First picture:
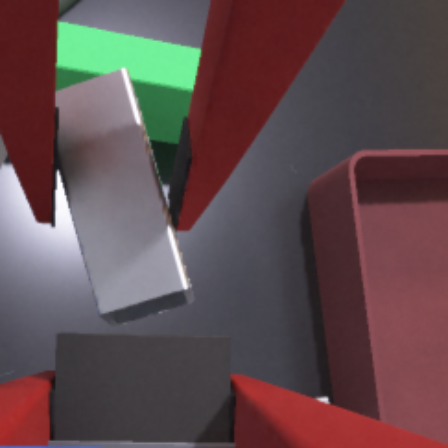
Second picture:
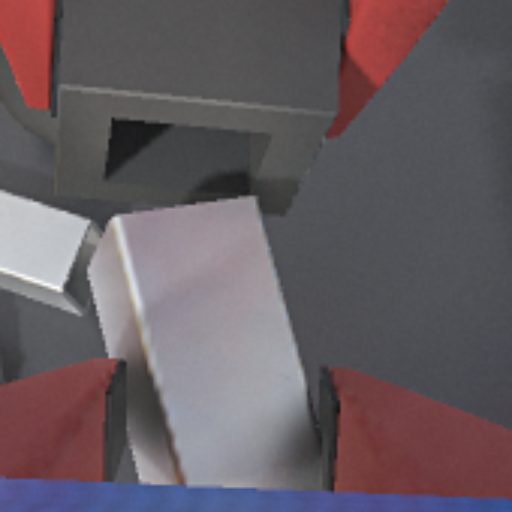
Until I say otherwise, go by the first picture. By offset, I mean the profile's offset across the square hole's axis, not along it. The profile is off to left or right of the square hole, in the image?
Right
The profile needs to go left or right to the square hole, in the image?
Left
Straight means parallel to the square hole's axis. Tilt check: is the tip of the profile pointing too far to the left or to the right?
right
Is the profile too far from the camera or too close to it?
Too far from the camera, by 4.3 mm.
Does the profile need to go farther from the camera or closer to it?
Closer to the camera, by 4.3 mm.
